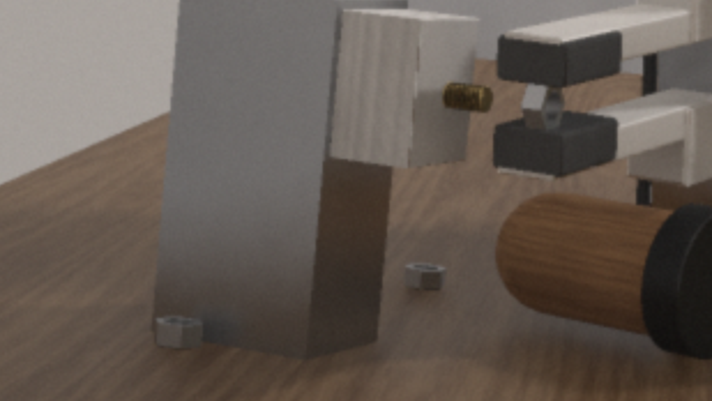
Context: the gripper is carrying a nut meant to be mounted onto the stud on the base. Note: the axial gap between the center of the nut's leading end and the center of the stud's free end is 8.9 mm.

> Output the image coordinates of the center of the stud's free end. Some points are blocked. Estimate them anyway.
(487,100)
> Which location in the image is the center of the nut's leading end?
(532,103)
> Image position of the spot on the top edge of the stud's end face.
(489,86)
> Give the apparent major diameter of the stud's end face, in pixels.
27 px
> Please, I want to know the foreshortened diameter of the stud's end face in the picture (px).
12 px
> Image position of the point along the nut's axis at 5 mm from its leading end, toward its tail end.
(552,106)
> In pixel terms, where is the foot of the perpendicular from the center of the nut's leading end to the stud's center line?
(524,105)
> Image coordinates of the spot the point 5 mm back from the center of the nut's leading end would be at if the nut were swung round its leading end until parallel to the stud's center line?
(553,106)
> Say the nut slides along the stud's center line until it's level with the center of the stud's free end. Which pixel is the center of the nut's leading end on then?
(495,98)
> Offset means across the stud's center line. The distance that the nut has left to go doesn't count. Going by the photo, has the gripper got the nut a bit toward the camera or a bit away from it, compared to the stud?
A bit away from the camera, 4 mm.
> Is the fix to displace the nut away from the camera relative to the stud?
No
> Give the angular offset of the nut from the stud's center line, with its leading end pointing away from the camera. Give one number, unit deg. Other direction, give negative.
3
